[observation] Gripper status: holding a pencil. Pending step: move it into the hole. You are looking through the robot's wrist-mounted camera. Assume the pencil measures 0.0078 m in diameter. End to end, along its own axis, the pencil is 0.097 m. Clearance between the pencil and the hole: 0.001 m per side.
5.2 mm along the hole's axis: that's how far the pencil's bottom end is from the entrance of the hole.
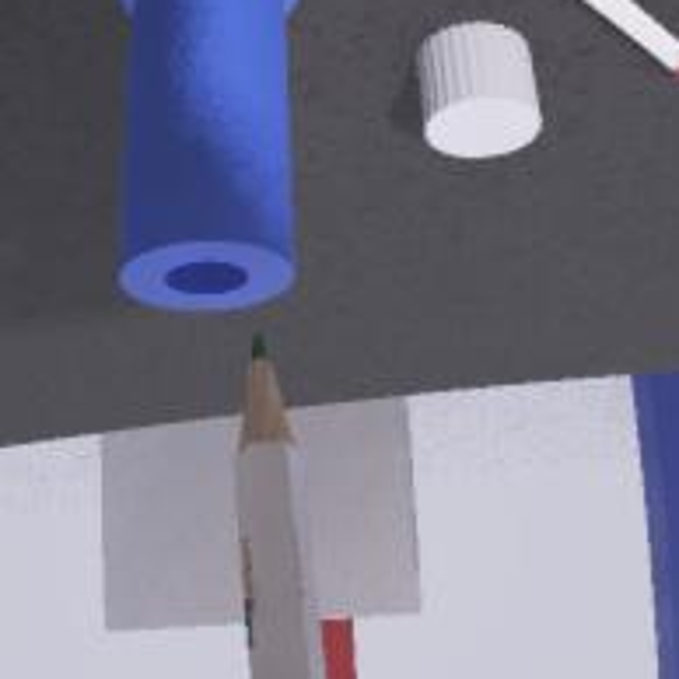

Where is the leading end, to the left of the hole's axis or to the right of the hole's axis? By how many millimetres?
right, 5.8 mm
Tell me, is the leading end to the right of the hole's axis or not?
yes
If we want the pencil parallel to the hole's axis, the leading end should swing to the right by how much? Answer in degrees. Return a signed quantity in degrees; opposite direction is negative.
2
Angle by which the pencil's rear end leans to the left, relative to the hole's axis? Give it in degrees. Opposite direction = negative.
-2
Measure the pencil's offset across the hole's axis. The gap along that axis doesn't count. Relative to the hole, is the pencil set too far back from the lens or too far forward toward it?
Too far back from the lens, 5.3 mm.
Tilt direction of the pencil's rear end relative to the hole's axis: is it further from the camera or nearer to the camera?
nearer
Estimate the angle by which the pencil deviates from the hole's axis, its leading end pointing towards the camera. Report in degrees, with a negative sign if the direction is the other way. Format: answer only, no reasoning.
-12
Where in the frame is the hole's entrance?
[206, 278]
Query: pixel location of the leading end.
[257, 335]
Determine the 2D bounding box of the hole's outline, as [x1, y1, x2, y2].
[164, 261, 249, 294]
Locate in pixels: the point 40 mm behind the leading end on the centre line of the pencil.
[287, 672]
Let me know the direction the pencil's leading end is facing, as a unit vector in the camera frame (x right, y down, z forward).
[-0.12, -0.95, 0.30]
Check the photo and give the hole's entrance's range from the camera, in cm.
10.5 cm
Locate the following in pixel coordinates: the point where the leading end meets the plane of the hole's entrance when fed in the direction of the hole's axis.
[256, 294]
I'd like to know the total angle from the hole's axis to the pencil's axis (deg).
12 degrees
